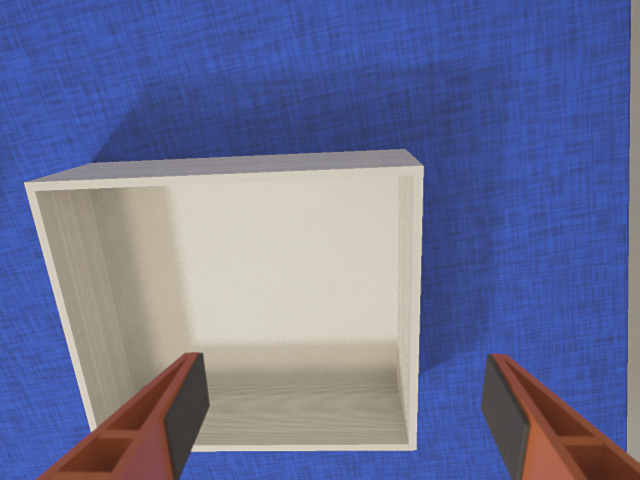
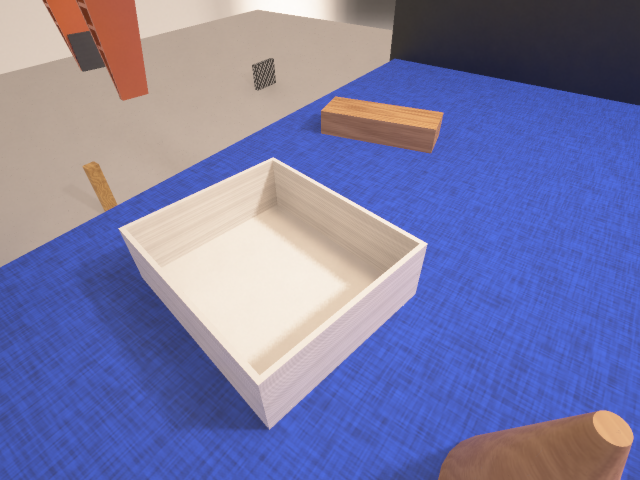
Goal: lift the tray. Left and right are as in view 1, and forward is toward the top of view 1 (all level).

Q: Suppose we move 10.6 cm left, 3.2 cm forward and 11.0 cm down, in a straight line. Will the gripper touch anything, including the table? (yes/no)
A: no
